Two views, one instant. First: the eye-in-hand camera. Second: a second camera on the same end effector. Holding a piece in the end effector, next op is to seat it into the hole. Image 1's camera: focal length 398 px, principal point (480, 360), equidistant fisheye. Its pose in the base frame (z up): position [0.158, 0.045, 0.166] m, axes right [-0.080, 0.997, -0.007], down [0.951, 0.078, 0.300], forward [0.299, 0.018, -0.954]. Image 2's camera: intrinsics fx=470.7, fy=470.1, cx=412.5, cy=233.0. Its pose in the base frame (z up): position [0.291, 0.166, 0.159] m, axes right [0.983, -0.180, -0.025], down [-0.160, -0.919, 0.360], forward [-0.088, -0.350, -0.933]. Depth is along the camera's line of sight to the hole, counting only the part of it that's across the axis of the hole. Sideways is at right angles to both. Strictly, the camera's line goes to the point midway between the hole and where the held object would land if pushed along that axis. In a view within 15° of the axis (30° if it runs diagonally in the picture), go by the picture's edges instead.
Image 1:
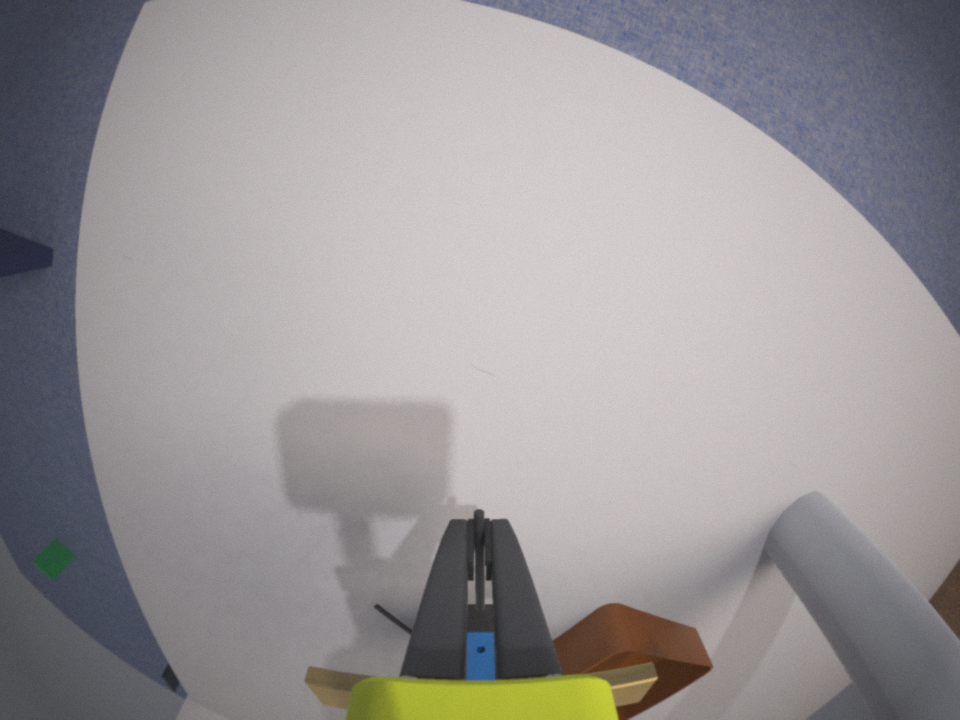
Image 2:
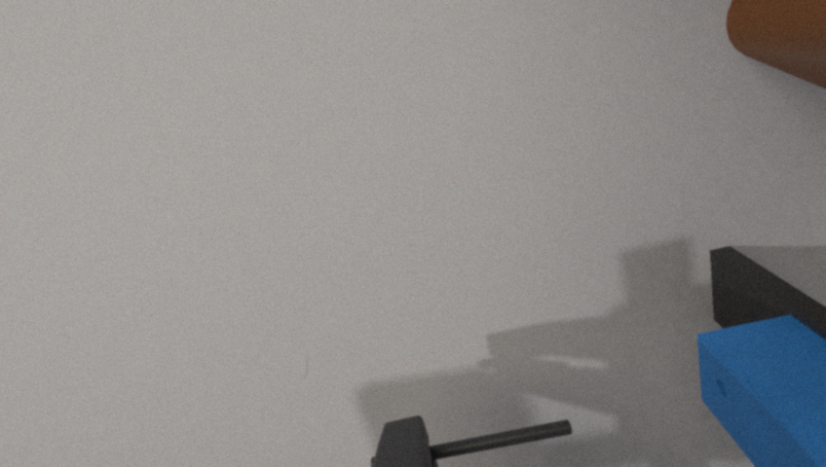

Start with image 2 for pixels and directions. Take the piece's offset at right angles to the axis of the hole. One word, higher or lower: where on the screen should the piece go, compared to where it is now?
higher

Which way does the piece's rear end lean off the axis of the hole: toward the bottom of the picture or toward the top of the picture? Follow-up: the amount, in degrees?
0°

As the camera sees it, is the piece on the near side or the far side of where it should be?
the near side

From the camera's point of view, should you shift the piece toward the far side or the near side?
The far side
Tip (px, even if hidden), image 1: (480, 609)
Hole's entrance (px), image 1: (480, 649)
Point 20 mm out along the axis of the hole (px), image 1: (480, 630)
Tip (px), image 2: (570, 426)
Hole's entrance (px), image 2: (721, 388)
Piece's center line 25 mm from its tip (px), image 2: (487, 442)
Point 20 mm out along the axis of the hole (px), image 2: (651, 402)
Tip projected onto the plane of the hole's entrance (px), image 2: (728, 396)
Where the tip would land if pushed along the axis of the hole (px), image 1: (480, 654)
